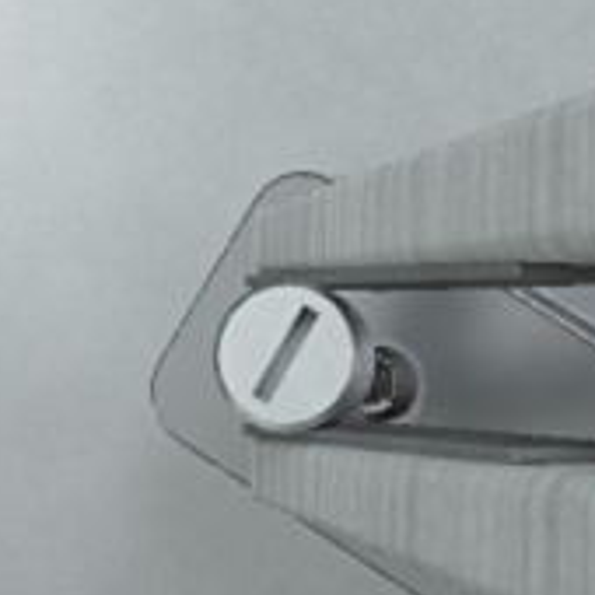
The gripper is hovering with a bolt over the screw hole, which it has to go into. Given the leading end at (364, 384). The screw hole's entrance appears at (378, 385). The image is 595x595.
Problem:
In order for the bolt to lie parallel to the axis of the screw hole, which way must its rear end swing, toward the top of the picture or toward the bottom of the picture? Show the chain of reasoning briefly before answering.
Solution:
Leading end at (364, 384)
20 mm back along its center line: (313, 364)
If it were straight, that would be at (317, 403)
The difference has a component of 38.4 px toward the top of the picture
At about 12.75 px/mm, that's 38.4 / 12.75 = 3.0 mm
Its rear end leans asin(3.0 / 20) = 9° that way, so its leading end points toward the bottom of the picture
Answer: Down
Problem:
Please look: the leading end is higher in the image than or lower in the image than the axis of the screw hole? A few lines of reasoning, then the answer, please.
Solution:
Leading end at (364, 384), screw hole at (378, 385)
Gap along the axis ≈ 9.3 mm
Pushed straight in, it lands at (382, 376)
Its miss has a component of 9.1 px toward the top of the picture
Scale that way ≈ 10.83 px/mm
Offset = 9.1 / 10.83 = 0.8 mm
Answer: Higher
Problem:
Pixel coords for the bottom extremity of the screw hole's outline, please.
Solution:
(377, 424)
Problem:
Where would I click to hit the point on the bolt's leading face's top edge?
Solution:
(365, 351)
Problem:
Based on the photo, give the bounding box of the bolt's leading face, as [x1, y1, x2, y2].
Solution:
[332, 351, 396, 416]
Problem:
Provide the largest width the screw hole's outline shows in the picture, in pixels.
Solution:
78
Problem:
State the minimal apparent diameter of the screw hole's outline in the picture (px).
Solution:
76
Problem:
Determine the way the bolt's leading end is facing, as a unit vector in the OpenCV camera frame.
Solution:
[0.22, 0.10, 0.97]
